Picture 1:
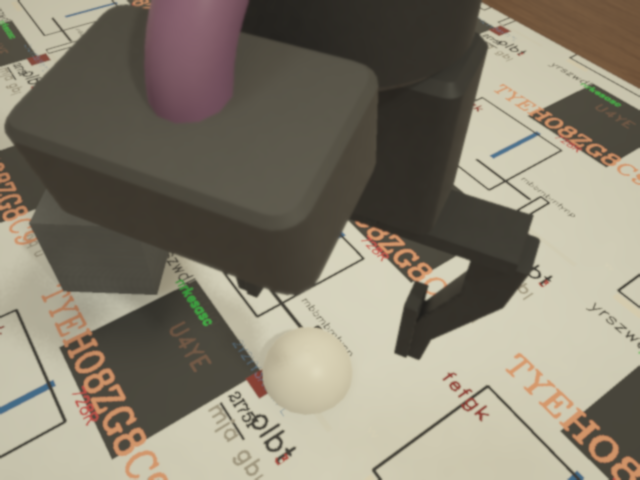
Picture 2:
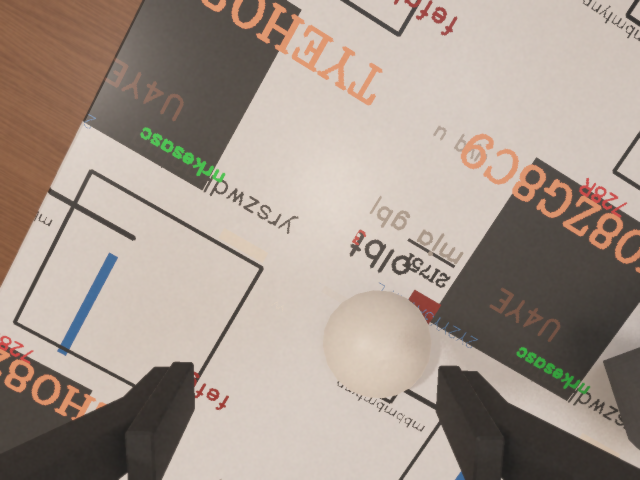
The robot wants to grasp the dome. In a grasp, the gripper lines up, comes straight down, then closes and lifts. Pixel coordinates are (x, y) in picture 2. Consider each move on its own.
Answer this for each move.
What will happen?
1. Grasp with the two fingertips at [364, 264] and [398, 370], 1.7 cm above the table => A finger hits the dome on the way in.
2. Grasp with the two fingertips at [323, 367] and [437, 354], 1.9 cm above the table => It slips out of the fingers as they lift.
